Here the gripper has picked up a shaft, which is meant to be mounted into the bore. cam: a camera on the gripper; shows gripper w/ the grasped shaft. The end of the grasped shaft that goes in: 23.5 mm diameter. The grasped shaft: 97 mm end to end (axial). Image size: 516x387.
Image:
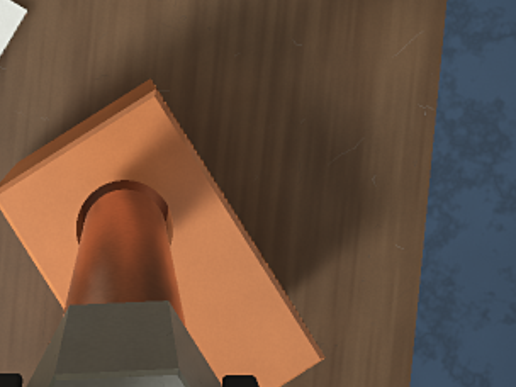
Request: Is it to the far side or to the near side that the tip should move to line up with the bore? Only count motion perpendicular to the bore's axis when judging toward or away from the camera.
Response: Far side

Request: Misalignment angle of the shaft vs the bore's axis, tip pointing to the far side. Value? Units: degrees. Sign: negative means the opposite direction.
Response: 0

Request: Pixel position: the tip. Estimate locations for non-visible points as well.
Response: [124, 228]

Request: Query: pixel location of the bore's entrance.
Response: [124, 228]

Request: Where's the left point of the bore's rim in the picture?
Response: [76, 228]

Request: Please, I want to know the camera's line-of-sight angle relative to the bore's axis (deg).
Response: 18

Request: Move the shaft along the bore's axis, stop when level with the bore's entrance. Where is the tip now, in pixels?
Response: [124, 221]
